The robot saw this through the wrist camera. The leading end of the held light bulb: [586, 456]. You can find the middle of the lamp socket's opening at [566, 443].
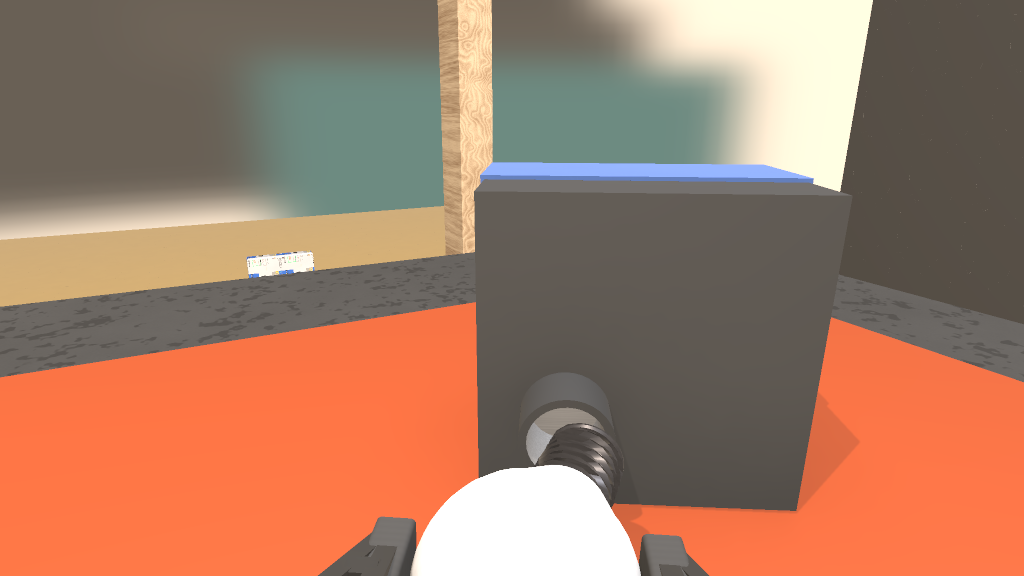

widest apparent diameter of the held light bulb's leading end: 74 px
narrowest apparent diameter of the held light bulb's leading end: 60 px
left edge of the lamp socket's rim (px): [526, 446]
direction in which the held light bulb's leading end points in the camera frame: [0.36, -0.28, 0.89]
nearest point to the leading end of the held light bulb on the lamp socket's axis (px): [567, 455]
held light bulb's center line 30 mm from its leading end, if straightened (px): [597, 562]
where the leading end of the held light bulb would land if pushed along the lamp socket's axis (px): [584, 445]

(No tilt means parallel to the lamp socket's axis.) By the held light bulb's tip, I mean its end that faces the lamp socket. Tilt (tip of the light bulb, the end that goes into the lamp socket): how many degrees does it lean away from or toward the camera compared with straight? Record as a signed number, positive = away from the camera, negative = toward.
2.2°

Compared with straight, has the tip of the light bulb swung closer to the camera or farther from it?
farther

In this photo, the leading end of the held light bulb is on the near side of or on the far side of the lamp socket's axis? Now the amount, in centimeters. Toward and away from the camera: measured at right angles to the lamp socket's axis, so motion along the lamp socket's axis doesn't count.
far side, 0.06 cm

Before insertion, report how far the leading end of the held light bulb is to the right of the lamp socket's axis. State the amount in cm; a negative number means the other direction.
+0.40

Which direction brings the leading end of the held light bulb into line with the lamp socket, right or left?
left

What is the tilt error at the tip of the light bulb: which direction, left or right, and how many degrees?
Right, 17.7°

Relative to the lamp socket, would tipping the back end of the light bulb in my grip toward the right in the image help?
Yes
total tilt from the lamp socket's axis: 17.8°
